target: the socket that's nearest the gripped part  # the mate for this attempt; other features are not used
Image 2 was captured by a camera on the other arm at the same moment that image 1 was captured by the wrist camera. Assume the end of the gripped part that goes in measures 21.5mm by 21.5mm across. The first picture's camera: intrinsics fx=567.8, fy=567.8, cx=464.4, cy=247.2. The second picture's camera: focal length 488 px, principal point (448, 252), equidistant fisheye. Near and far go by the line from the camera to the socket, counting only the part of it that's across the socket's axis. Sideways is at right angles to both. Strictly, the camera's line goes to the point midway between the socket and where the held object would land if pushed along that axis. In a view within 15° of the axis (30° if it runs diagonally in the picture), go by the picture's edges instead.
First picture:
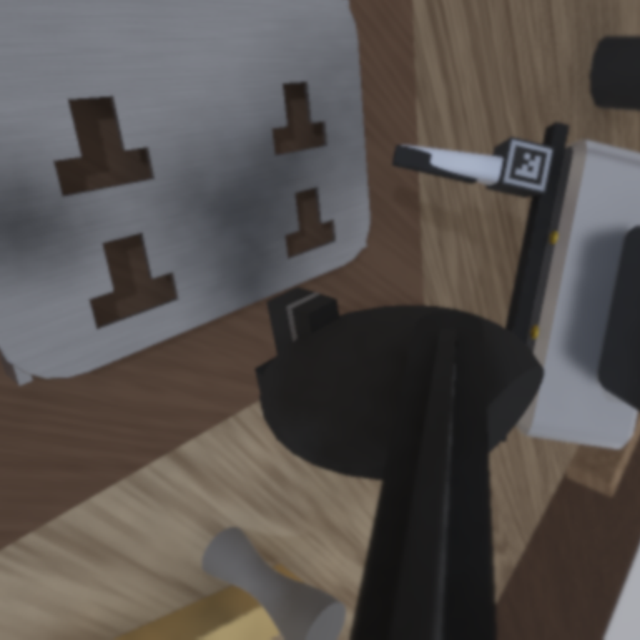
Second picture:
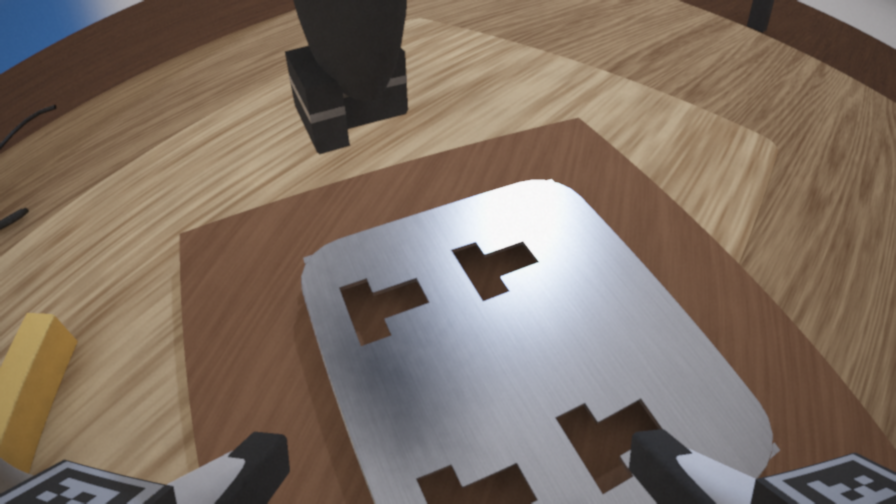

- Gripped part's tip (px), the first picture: (287, 333)
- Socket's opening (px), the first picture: (131, 276)
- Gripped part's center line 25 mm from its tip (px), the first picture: (363, 361)
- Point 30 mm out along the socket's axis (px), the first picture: (187, 300)
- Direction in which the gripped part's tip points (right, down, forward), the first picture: [-0.82, -0.16, 0.55]
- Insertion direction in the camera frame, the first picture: [-0.82, -0.19, 0.54]
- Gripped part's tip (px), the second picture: (354, 118)
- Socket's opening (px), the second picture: (386, 302)
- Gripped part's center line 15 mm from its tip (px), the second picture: (346, 52)
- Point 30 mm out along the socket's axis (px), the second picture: (372, 232)
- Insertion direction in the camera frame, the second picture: [0.03, 0.69, 0.72]
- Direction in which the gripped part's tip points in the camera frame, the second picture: [0.00, 0.70, 0.71]
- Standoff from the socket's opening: 66.8 mm
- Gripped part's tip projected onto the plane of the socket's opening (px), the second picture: (389, 310)
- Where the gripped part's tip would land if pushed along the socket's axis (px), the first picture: (143, 273)
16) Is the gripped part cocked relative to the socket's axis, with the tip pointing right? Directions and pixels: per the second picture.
No
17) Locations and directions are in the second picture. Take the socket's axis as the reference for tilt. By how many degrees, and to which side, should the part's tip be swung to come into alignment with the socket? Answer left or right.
2 degrees, right
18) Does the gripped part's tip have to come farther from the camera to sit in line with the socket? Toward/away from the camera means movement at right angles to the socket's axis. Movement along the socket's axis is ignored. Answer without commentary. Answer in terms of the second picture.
Yes
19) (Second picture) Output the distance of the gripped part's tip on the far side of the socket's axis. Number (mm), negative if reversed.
-3.4
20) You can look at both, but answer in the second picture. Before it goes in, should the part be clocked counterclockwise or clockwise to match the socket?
clockwise
